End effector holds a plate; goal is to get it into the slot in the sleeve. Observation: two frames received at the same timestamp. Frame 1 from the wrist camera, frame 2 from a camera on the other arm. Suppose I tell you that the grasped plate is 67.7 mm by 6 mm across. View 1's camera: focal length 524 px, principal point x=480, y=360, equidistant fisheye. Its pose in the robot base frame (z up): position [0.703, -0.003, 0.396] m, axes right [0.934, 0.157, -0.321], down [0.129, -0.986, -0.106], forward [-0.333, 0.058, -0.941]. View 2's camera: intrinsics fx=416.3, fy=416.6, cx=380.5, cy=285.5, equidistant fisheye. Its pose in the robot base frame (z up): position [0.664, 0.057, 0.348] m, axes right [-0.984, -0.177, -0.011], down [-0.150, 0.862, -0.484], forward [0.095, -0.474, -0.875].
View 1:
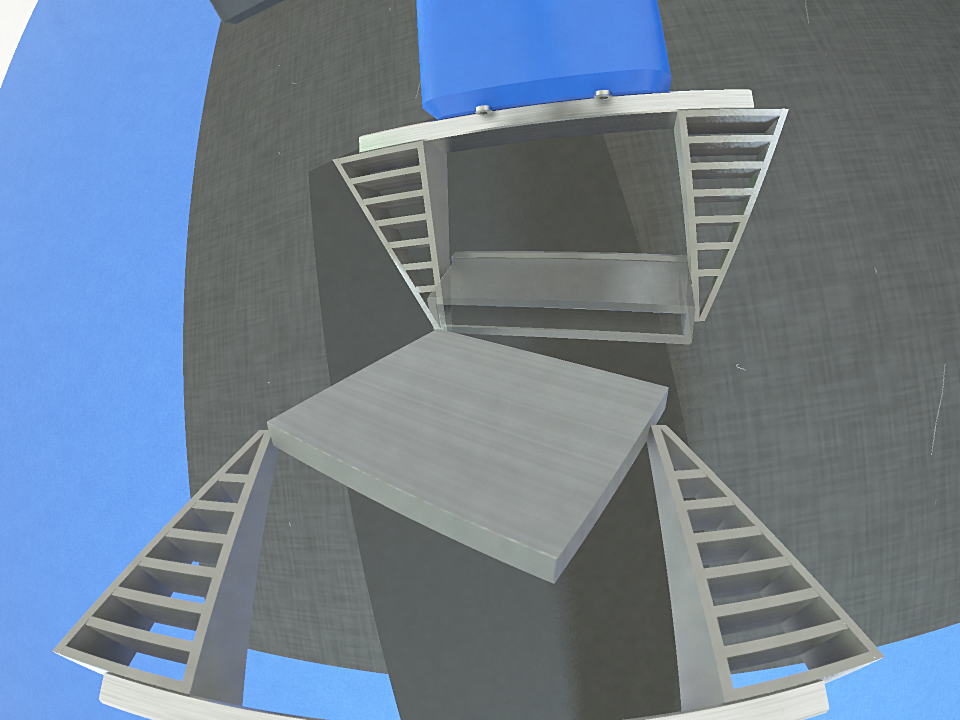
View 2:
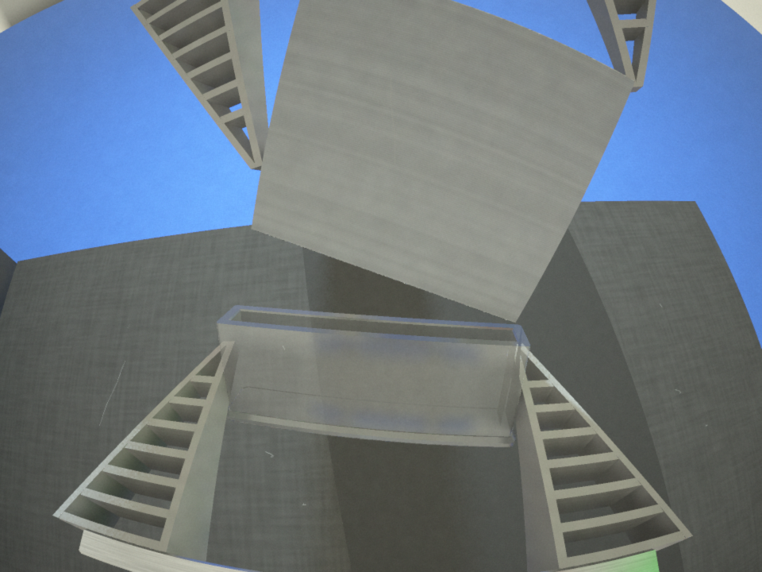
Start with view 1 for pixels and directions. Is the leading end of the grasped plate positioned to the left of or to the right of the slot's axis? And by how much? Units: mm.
Left, 0.5 mm

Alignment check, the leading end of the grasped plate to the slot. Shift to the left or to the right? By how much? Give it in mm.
Right, 0.5 mm

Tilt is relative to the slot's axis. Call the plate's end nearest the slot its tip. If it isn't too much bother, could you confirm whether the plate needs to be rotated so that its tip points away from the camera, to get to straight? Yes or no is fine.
No

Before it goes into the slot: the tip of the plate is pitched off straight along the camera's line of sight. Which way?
Away from the lens

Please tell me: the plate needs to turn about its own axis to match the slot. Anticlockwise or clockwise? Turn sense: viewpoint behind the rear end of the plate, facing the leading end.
Anticlockwise

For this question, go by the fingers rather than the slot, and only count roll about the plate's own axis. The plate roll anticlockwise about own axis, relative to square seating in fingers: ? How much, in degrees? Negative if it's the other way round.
-1

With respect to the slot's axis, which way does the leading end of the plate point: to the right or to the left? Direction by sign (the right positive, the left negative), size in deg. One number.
+19

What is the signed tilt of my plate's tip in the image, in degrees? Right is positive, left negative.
19°

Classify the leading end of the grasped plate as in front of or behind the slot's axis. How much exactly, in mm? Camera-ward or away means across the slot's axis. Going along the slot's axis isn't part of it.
Behind, 7.4 mm
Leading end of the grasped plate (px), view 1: x=542, y=365
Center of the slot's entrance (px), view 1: x=557, y=319
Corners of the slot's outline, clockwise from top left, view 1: x=437, y=305, x=684, y=314, x=682, y=335, x=441, y=325
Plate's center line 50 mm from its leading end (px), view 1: x=422, y=462
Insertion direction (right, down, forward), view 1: [0.27, -0.59, 0.77]
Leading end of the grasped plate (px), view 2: x=385, y=270
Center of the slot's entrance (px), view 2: x=369, y=325
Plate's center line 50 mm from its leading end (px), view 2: x=458, y=62
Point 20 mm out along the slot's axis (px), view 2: x=371, y=241
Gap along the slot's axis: 11.6 mm
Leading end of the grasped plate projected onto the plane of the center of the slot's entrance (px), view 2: x=383, y=314
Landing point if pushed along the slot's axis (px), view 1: x=549, y=340

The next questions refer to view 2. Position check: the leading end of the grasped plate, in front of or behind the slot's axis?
Behind
